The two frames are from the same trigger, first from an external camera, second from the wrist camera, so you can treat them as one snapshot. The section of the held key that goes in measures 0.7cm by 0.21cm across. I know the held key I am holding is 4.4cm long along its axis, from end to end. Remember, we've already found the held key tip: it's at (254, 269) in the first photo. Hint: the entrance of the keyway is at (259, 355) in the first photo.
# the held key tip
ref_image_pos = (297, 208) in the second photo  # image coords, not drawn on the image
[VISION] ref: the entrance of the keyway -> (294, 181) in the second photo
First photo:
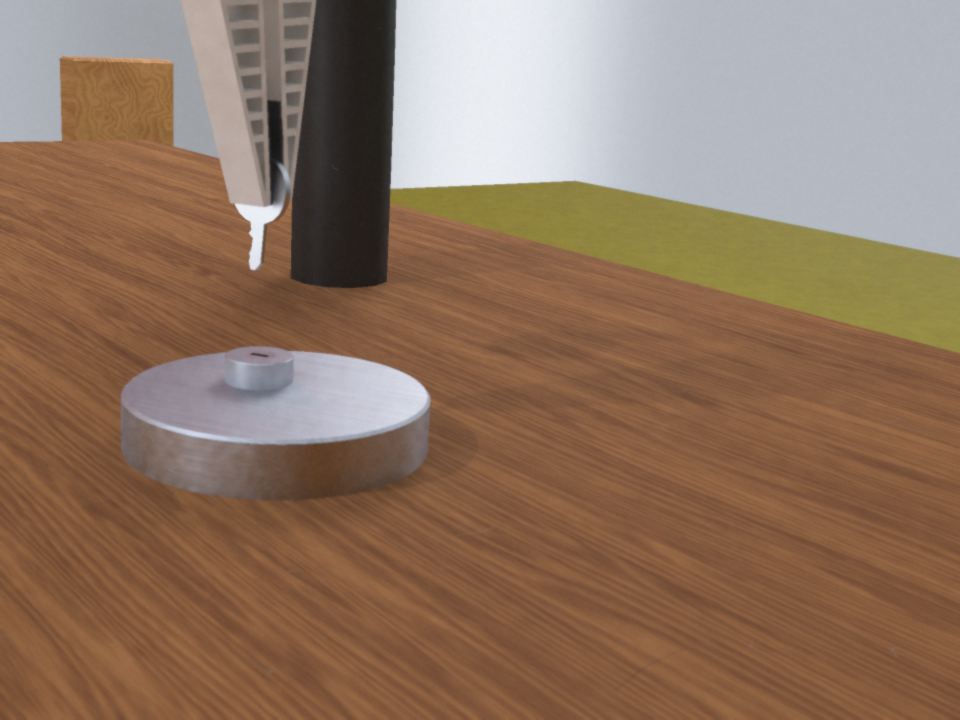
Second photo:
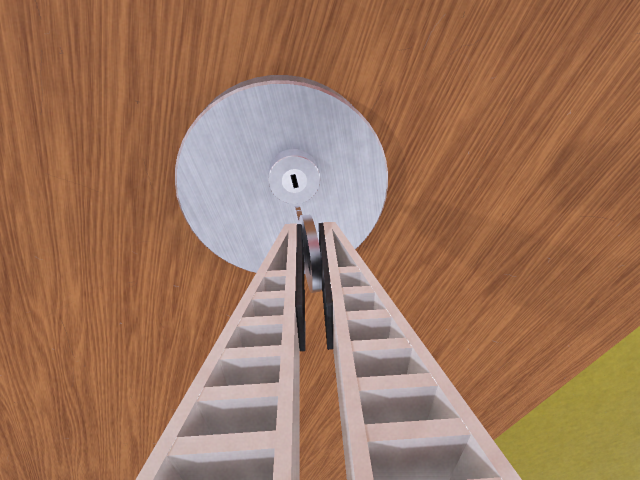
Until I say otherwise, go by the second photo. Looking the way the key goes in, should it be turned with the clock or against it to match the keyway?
Against it
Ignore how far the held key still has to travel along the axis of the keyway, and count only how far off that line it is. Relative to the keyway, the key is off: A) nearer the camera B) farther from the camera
A
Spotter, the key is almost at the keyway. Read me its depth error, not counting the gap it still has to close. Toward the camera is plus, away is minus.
+2.9 mm
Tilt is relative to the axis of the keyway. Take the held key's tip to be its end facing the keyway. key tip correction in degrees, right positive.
5
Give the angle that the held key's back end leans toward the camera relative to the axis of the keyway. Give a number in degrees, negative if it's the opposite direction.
-2
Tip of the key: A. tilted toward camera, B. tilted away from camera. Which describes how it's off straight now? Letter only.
A
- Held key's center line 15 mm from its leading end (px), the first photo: (257, 231)
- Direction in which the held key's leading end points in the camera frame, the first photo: [-0.13, 0.97, 0.21]
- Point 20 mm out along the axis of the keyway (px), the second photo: (296, 198)
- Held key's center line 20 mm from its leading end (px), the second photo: (304, 235)
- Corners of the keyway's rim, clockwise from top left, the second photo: (290, 174), (295, 173), (298, 187), (293, 188)
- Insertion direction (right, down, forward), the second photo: [-0.12, -0.56, 0.82]
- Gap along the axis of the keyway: 34.0 mm
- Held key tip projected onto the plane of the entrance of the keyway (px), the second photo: (293, 176)
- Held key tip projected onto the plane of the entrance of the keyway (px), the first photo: (253, 354)
